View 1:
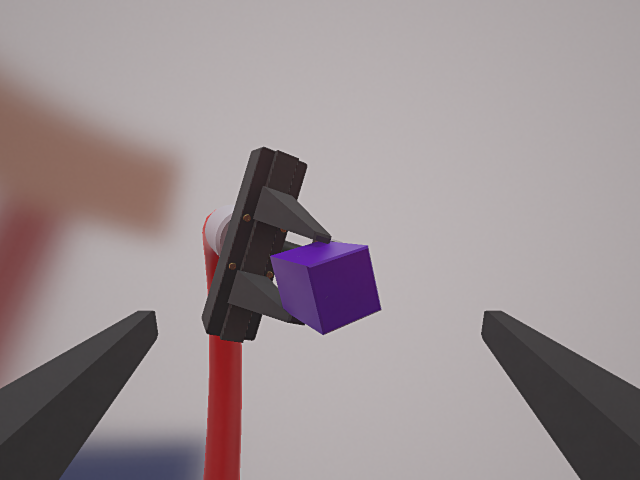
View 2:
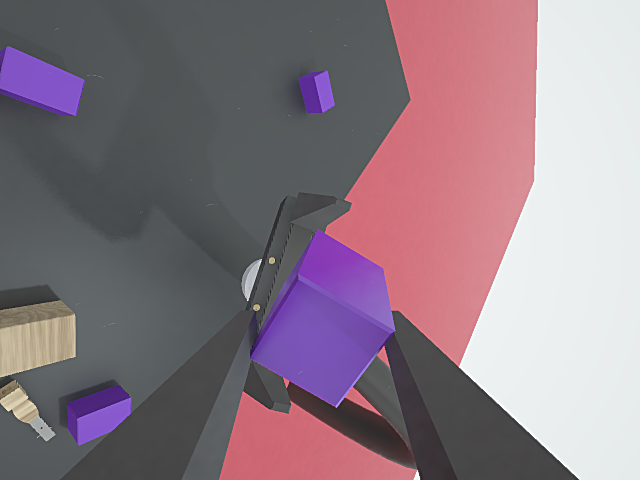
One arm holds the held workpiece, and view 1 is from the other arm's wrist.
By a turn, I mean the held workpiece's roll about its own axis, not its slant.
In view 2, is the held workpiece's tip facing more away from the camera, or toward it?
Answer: Away
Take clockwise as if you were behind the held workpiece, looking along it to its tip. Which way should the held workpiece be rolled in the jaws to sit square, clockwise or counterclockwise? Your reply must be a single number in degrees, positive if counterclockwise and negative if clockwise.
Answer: 30
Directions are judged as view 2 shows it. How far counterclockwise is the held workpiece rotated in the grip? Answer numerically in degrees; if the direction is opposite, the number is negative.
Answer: -30
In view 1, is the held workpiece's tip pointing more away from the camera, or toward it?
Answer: Toward
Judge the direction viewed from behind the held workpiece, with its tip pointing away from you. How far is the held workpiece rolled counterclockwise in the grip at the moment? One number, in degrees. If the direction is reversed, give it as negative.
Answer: -30
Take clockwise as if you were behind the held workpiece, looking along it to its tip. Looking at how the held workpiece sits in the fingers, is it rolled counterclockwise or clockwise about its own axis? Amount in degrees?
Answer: 30° clockwise
